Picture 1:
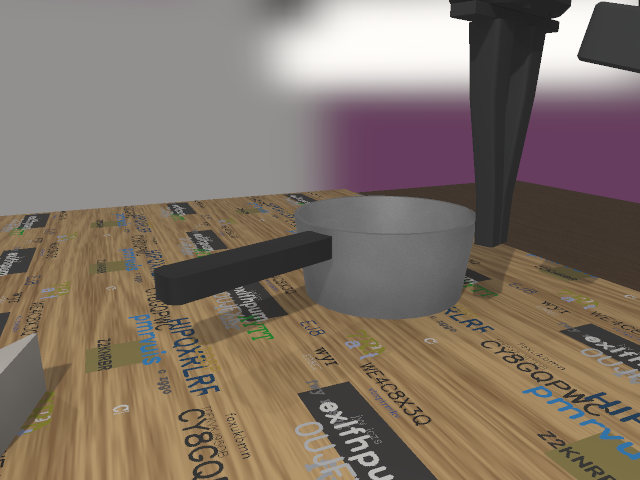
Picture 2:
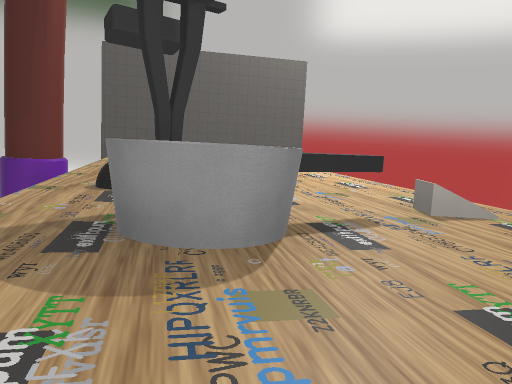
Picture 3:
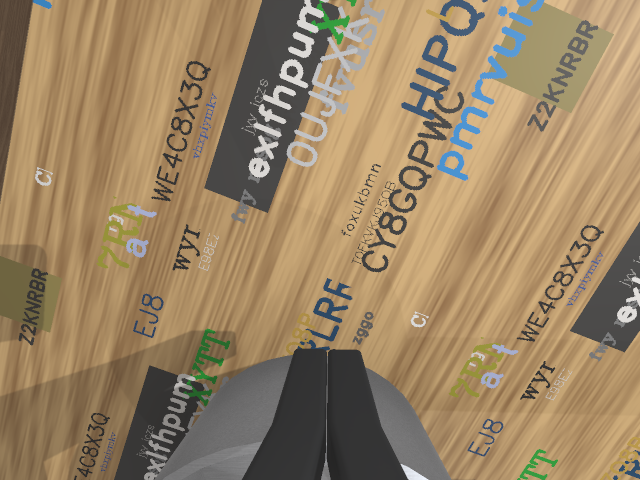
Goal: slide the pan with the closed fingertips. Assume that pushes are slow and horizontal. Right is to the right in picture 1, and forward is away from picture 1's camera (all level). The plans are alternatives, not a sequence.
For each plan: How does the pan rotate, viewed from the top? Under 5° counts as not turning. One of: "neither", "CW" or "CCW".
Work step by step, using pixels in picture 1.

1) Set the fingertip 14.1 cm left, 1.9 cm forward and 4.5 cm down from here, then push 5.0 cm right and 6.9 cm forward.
Center of mass: [376, 261]
Path: [256, 303] to [331, 268]
Looking along the push, its line passes 4.1 cm left of the center of mass.
Pushing on the left turns it clockwise.
Answer: CW

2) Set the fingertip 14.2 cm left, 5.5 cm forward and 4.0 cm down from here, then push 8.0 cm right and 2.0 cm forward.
Center of mass: [376, 261]
Path: [261, 277] to [370, 267]
Looking along the push, its line passes 1.4 cm left of the center of mass.
Pushing on the left turns it clockwise.
Answer: CW
